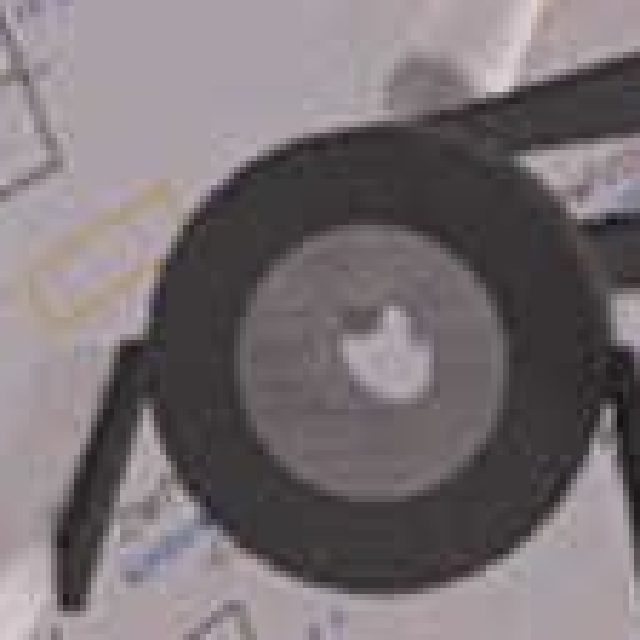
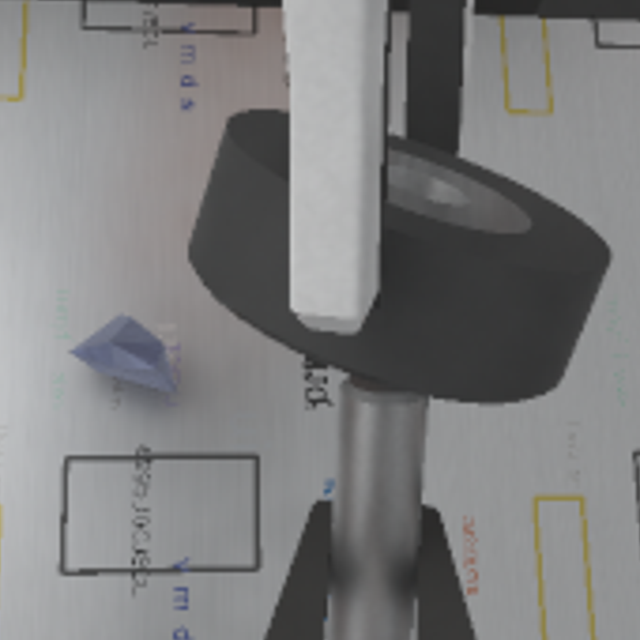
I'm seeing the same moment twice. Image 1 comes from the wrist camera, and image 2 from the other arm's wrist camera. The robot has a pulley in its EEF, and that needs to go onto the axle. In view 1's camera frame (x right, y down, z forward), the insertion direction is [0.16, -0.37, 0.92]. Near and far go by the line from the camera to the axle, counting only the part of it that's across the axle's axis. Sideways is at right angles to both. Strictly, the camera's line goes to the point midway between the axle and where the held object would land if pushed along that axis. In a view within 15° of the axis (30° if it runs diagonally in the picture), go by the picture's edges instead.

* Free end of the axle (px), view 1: (349, 294)
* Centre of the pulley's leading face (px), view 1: (397, 341)
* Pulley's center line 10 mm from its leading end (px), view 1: (375, 359)
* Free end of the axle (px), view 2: (384, 381)
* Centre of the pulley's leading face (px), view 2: (375, 310)
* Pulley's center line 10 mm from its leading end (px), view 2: (413, 206)
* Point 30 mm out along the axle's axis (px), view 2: (404, 56)
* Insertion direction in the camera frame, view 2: [-0.05, 0.96, 0.26]
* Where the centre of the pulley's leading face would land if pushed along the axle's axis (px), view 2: (370, 400)
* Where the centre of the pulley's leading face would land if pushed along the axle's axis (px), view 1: (413, 301)
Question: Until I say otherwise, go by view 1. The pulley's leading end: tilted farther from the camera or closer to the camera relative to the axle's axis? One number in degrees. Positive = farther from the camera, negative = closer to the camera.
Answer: 14.5
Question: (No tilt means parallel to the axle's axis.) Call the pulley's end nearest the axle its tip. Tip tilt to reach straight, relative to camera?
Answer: 14.5° toward the camera.
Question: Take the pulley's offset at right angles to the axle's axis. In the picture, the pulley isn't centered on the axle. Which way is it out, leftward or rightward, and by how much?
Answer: Rightward, 5.1 mm
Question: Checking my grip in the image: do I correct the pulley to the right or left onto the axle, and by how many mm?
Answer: Left, 5.1 mm
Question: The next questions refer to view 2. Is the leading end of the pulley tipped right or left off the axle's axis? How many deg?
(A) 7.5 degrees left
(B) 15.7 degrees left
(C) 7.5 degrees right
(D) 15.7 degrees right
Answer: B
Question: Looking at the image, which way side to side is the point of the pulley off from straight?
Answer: Left
